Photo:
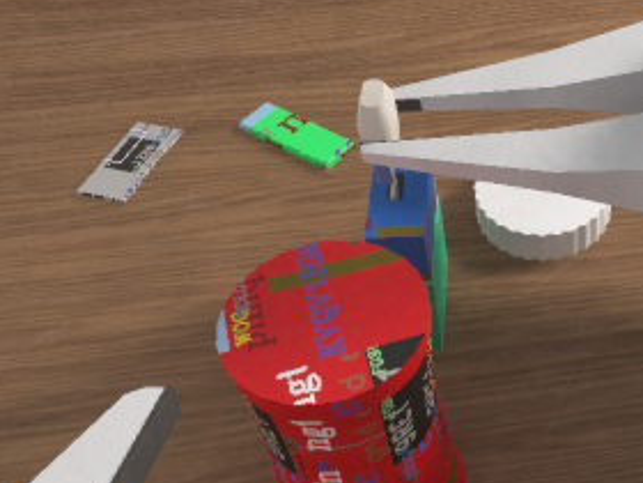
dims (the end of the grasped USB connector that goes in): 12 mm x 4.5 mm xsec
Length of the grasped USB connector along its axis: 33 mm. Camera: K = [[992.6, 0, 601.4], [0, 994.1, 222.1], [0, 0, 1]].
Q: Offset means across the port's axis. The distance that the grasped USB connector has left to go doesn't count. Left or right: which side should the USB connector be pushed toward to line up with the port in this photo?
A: right

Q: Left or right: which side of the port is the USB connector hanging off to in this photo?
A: left

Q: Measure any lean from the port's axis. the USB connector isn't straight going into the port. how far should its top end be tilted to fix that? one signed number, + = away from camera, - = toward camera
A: +7°

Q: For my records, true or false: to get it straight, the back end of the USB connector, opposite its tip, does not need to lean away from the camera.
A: False

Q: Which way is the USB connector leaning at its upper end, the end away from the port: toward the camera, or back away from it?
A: Toward the camera
